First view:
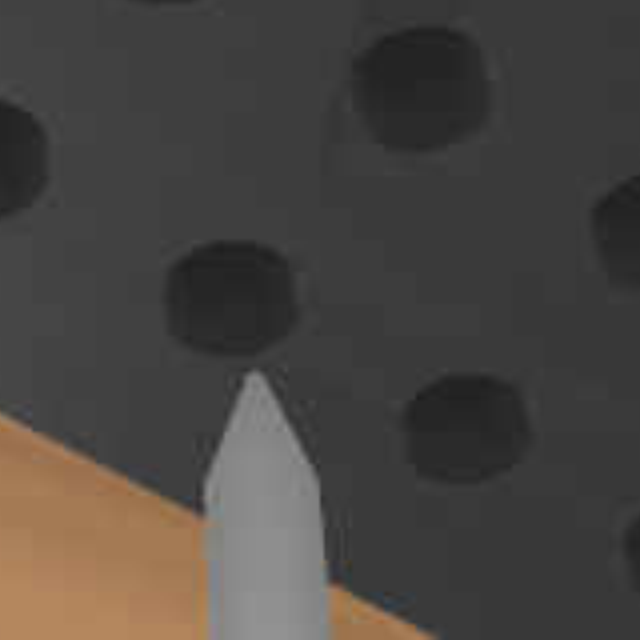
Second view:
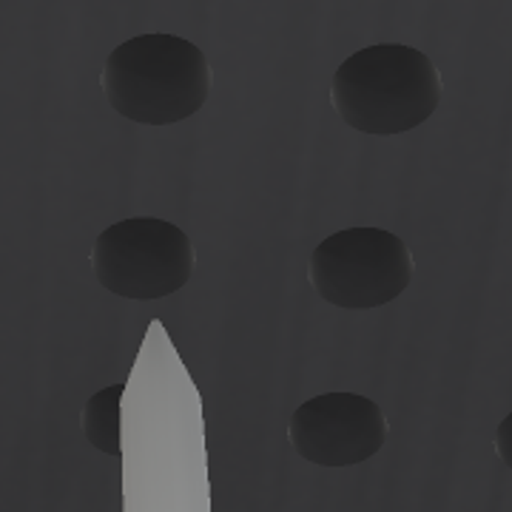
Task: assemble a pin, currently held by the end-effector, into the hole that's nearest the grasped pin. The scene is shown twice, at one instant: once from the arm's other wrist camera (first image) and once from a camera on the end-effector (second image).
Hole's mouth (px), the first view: (230, 300)
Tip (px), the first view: (254, 378)
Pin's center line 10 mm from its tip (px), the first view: (266, 575)
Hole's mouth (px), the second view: (142, 258)
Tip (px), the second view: (155, 324)
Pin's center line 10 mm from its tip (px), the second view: (164, 464)
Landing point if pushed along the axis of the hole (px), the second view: (153, 262)
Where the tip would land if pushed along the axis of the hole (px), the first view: (243, 292)
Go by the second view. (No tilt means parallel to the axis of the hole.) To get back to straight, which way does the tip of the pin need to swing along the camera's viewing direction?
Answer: Toward the camera
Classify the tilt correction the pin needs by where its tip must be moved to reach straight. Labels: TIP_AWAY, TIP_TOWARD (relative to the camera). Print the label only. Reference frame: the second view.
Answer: TIP_TOWARD
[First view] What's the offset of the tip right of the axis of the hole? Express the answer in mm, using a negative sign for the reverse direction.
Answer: 1
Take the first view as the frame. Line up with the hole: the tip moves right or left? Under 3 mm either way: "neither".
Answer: neither
